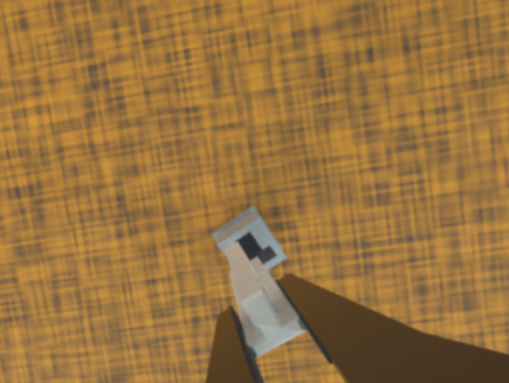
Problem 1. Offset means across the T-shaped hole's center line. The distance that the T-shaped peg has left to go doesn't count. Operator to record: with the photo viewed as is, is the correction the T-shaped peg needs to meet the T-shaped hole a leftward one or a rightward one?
Rightward
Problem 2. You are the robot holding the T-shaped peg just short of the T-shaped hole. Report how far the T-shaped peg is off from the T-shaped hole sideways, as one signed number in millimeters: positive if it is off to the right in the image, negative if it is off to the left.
-6 mm
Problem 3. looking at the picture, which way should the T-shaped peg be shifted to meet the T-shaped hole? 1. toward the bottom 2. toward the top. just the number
2
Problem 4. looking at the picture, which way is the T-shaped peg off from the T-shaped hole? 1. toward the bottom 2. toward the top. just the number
1
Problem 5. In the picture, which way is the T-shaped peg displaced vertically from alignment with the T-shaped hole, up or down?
Down
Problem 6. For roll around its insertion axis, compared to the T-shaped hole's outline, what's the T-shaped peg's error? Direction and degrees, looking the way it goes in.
Clockwise 3°
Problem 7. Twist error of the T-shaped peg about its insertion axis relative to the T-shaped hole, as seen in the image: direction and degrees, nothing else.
clockwise 3°
